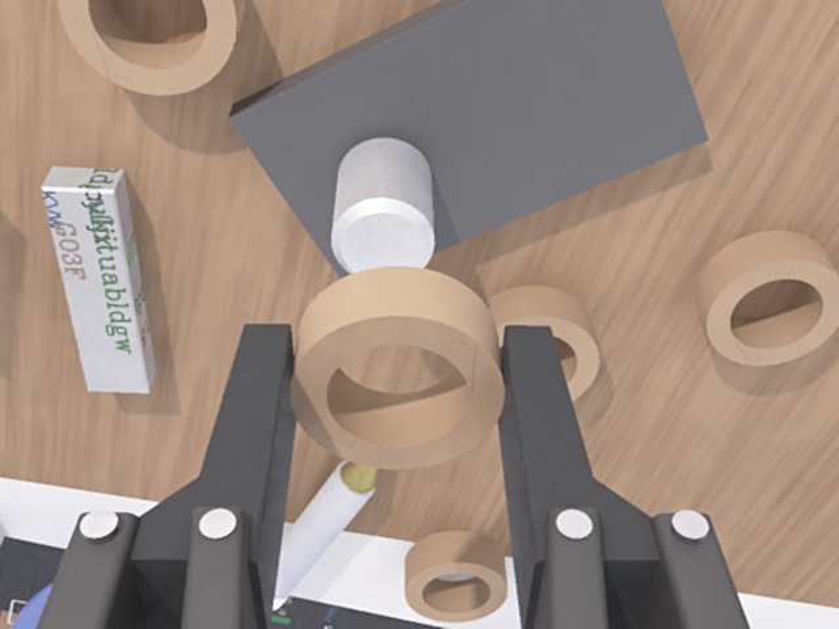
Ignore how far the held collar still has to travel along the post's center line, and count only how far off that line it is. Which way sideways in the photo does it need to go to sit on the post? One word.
left

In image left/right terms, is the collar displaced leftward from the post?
No

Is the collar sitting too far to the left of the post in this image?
No

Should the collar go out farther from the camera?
Yes

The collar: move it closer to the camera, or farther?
Farther
